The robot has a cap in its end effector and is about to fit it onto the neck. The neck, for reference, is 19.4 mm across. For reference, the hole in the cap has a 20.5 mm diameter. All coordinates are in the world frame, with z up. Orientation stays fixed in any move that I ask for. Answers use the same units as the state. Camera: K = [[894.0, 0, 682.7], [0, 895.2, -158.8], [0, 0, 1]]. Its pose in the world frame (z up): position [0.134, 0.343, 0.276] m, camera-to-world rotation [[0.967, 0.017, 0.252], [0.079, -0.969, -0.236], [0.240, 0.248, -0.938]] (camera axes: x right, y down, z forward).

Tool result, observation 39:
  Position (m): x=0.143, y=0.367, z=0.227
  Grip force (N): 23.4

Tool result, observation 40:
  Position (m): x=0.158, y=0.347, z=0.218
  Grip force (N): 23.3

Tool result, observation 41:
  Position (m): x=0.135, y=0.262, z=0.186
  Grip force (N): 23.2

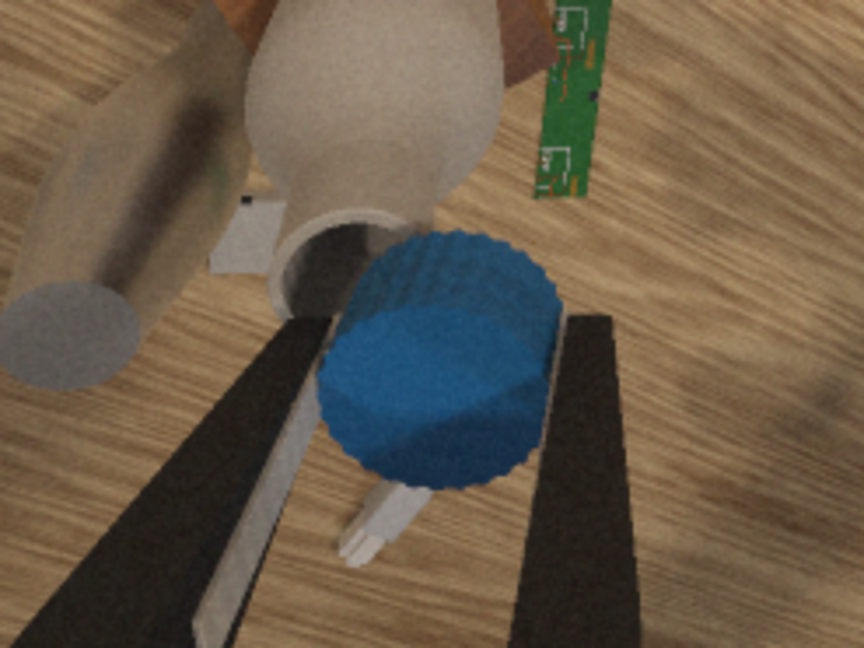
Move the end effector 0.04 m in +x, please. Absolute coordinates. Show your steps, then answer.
Now at x=0.135, y=0.262, z=0.186
Move by x=0.040, y=0.000, z=0.000
x: 0.135 + 0.040 = 0.175
y: 0.262 + 0.000 = 0.262
z: 0.186 + 0.000 = 0.186
=> x=0.175, y=0.262, z=0.186
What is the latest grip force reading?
23.2 N
